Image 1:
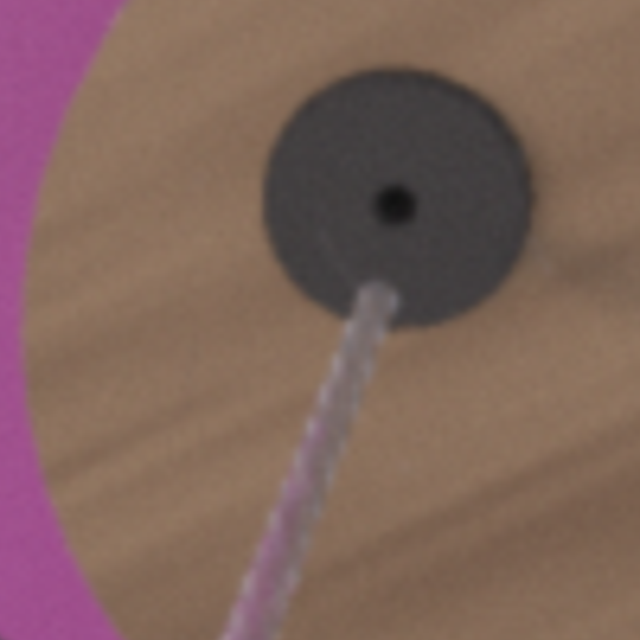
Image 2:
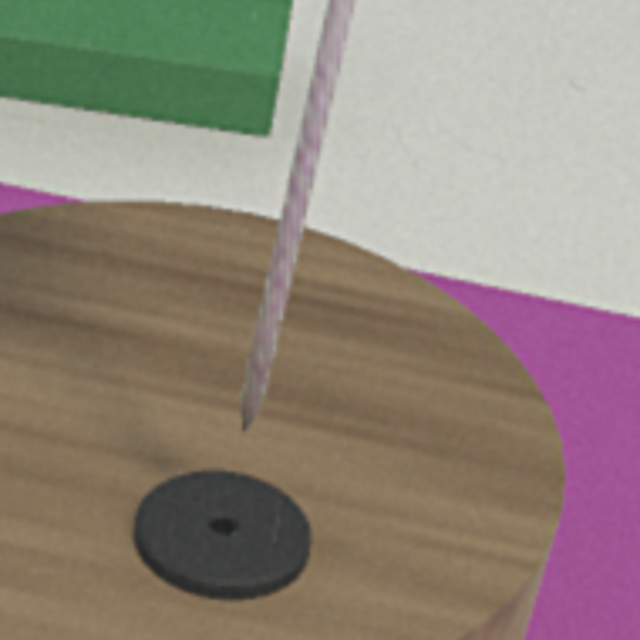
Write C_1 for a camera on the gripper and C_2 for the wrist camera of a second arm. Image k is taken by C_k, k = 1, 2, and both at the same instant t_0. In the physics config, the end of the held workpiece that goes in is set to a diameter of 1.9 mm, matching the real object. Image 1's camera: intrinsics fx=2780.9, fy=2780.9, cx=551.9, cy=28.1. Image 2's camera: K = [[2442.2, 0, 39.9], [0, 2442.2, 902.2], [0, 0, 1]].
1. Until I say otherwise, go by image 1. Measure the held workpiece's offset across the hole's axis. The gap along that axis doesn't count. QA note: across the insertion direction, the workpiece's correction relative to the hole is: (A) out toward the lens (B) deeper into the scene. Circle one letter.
A

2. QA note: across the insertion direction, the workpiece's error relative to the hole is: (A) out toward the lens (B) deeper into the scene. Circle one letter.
B

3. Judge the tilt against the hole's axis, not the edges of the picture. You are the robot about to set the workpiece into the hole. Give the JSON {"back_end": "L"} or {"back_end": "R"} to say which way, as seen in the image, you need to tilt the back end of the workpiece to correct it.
{"back_end": "R"}

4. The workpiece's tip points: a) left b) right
b

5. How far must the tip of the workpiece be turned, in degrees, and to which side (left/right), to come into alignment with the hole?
4 degrees, left
